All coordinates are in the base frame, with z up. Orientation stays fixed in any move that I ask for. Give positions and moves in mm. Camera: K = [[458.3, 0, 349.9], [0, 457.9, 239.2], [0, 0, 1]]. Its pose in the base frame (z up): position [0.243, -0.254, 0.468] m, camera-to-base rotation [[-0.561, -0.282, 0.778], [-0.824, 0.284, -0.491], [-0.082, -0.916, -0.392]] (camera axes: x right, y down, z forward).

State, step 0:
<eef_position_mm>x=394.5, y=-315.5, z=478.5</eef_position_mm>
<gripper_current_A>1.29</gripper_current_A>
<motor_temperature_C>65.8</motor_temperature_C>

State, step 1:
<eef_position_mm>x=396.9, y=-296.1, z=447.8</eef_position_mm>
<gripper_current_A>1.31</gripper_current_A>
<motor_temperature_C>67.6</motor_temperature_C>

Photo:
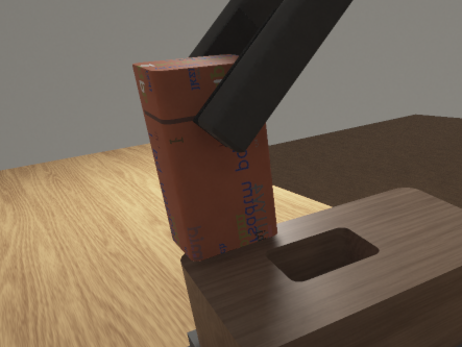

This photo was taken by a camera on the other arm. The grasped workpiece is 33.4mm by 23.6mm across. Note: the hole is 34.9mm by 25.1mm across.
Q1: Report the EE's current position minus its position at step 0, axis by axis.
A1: x=2.4, y=19.4, z=-30.7

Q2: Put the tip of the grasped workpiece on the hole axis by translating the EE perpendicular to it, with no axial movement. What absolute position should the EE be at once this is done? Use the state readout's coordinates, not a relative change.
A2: x=367.1, y=-319.8, z=444.4

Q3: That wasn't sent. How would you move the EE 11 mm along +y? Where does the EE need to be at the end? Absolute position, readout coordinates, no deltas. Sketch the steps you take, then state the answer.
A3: Now at x=396.9, y=-296.1, z=447.8
Move by x=0.0, y=11.0, z=0.0
x: 396.9 + 0.0 = 396.9
y: -296.1 + 11.0 = -285.1
z: 447.8 + 0.0 = 447.8
Answer: x=396.9, y=-285.1, z=447.8
